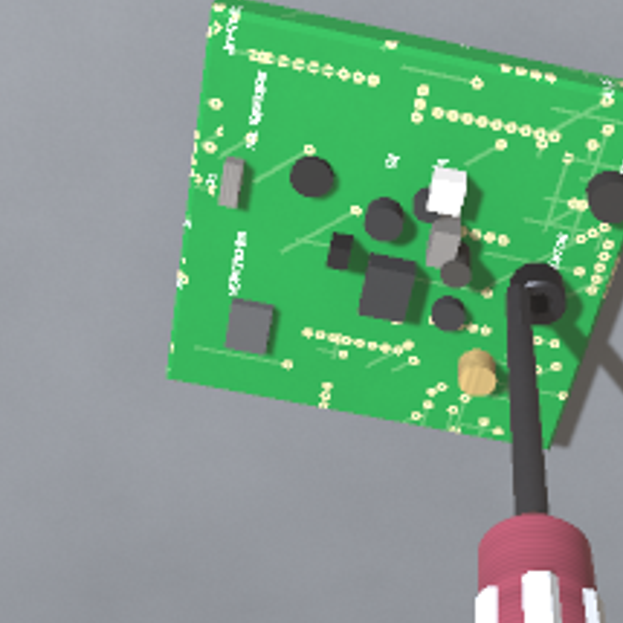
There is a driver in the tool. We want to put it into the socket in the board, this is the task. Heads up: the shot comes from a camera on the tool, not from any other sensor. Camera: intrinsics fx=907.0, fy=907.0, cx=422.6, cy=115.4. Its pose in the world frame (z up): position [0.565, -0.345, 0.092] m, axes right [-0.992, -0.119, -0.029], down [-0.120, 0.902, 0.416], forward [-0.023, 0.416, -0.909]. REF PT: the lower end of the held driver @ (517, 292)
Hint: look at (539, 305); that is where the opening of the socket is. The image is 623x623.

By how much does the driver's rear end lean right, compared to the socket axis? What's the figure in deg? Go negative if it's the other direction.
-1.5
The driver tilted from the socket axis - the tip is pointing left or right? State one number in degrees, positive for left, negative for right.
-1.5
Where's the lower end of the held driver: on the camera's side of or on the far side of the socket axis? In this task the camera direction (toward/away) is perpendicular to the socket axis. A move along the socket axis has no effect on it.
Camera's side
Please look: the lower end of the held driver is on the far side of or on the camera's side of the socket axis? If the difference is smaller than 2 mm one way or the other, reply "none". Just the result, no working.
Camera's side
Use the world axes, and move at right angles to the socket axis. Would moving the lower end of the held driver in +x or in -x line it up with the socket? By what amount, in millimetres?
-x, 4.0 mm
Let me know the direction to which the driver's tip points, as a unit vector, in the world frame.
[-0.03, 0.00, -1.00]
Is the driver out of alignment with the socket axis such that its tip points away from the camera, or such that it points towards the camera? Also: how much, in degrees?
Away, 0.5°
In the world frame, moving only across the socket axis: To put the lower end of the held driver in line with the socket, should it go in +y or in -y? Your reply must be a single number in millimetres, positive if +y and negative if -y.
2.7
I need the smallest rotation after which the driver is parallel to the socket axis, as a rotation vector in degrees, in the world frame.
[0, -2, 0]
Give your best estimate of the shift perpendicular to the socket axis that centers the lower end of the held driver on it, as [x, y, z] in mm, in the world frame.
[-4.0, 2.7, 0.0]
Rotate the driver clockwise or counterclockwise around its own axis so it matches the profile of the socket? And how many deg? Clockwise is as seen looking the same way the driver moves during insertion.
Hard to tell from this view: somewhere between 13.0° clockwise and 21.0° counterclockwise. I'd look again from closer, or from another side.
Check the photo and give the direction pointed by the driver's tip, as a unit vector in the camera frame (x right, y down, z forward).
[0.06, -0.41, 0.91]
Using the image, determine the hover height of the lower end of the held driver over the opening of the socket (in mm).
1.3 mm
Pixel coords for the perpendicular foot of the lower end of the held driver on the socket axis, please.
(540, 310)
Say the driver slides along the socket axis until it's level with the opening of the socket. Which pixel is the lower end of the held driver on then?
(516, 287)
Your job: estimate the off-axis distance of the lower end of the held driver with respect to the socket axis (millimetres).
4.8 mm
